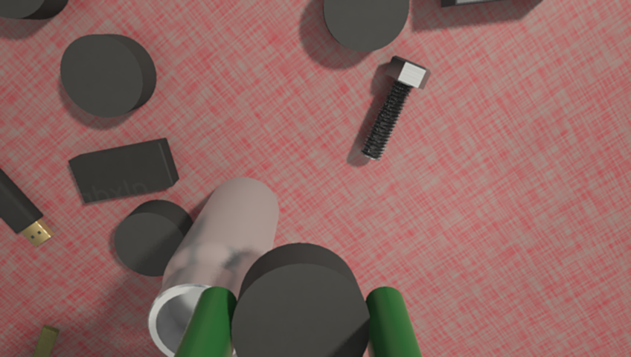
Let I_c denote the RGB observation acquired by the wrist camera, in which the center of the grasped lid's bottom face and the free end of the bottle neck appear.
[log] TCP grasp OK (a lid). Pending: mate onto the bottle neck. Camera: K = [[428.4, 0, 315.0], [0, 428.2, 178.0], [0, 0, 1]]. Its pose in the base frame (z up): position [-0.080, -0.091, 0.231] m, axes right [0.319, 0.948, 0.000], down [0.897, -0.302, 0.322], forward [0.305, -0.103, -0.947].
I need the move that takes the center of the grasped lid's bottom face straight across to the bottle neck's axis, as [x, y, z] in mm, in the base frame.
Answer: [2.6, -39.3, 0.0]
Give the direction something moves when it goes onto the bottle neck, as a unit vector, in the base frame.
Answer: [0.00, 0.00, -1.00]
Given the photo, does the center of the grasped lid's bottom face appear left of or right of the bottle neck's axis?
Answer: right
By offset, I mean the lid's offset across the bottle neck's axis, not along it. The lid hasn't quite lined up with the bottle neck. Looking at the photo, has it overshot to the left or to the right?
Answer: It has overshot to the right.
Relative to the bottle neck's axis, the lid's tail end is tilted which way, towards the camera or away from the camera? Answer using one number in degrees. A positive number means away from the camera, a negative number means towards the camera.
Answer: -11
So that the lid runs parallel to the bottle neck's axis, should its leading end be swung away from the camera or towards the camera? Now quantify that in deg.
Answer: 11° towards
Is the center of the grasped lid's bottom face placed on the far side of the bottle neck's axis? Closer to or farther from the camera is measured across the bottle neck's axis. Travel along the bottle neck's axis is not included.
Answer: no
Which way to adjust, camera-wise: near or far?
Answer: Far.
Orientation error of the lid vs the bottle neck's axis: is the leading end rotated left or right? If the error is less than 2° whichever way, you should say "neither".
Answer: neither
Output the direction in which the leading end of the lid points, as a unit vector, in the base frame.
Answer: [0.14, -0.12, -0.98]
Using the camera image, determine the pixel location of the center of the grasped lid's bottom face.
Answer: [299, 300]
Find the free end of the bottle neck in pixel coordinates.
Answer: [196, 327]
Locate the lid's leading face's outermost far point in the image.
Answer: [285, 354]
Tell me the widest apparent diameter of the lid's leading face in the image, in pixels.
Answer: 120
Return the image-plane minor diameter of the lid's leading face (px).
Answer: 112
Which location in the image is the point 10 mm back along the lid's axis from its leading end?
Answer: [300, 314]
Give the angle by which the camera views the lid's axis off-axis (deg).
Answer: 25
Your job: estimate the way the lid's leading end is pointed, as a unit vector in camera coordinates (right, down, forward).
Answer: [-0.07, -0.15, 0.99]
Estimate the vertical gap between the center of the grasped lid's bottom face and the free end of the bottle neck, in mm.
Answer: 5.3
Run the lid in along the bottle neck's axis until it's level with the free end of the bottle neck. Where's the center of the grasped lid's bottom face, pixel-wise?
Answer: [300, 291]
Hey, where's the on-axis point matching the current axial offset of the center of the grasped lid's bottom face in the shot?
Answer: [192, 337]
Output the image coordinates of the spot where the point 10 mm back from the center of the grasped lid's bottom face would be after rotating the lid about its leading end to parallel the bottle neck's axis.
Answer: [298, 319]
